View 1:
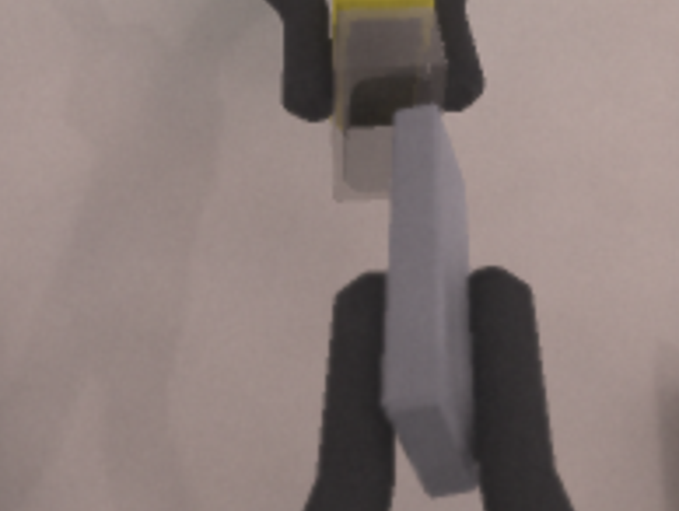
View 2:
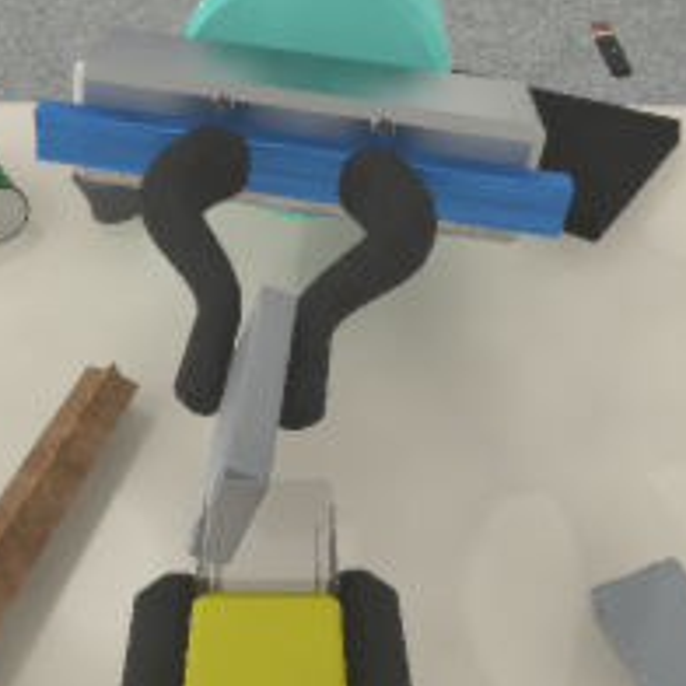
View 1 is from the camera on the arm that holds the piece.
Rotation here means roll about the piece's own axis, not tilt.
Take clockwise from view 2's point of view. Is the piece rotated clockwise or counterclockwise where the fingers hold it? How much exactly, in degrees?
13 degrees clockwise
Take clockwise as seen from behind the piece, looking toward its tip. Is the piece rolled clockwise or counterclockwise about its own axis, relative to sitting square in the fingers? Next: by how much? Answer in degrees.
13 degrees counterclockwise
